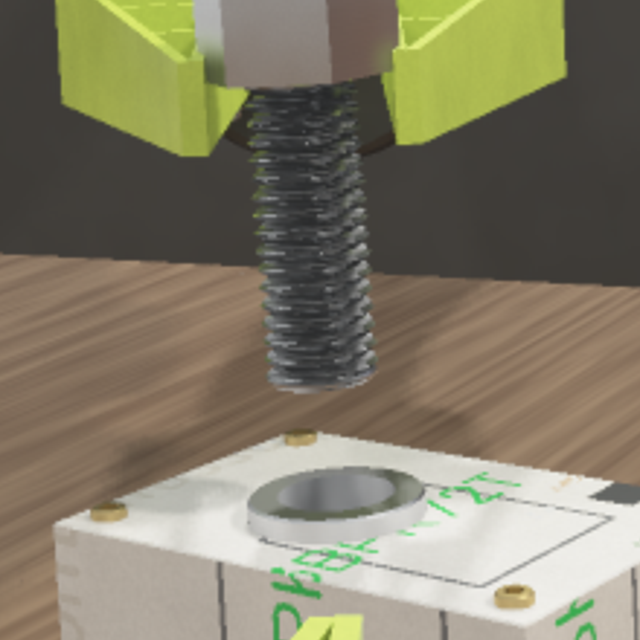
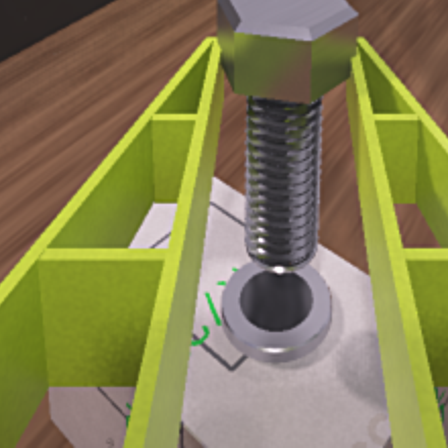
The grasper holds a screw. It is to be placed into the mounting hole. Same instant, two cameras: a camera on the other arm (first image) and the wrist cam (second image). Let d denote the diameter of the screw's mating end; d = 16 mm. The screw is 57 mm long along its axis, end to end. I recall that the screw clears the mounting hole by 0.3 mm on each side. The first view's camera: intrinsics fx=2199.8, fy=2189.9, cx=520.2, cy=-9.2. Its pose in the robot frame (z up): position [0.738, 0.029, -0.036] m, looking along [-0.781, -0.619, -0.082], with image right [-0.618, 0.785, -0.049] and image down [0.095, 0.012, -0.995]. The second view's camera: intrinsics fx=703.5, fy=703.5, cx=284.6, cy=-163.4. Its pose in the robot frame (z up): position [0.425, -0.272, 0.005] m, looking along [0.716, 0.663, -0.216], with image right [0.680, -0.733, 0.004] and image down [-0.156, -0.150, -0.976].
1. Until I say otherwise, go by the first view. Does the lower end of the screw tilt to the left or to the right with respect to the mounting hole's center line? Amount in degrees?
1 degree right

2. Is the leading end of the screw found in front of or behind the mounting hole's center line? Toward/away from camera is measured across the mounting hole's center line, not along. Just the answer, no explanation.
Behind

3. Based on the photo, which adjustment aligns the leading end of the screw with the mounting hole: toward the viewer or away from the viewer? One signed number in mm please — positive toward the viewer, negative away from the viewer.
+2
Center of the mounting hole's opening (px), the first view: (336, 492)
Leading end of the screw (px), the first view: (322, 378)
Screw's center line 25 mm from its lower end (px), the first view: (309, 203)
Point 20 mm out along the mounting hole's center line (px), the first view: (328, 352)
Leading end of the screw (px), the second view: (281, 245)
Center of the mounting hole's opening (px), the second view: (276, 298)
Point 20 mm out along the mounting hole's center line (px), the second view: (276, 222)
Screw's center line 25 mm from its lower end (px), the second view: (283, 143)
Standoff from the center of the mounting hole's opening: 16 mm
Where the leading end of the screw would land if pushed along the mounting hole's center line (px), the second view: (281, 307)
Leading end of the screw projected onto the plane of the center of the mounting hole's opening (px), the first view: (329, 488)
